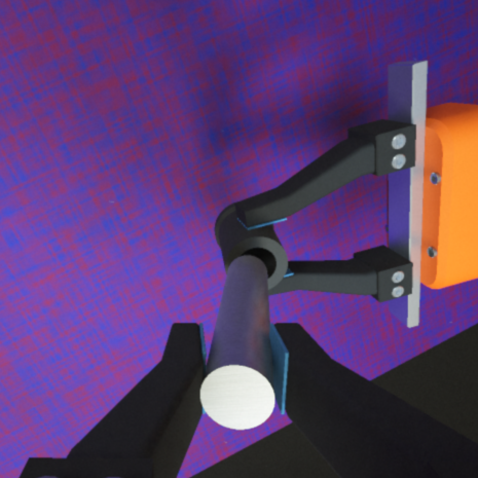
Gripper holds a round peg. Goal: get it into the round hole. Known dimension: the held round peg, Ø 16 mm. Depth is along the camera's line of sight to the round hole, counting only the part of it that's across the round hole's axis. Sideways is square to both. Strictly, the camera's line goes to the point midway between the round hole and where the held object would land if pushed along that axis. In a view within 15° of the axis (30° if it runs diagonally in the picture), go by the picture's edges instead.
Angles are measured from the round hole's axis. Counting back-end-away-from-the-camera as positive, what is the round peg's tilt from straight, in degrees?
-12 degrees
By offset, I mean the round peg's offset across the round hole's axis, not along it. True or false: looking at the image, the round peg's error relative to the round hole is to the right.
False
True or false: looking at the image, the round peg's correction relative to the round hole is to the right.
True
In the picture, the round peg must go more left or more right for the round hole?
More right
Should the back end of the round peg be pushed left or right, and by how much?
Right, 6°
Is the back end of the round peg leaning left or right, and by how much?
Left, 6°
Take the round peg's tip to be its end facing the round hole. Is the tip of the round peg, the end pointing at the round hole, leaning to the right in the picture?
Yes
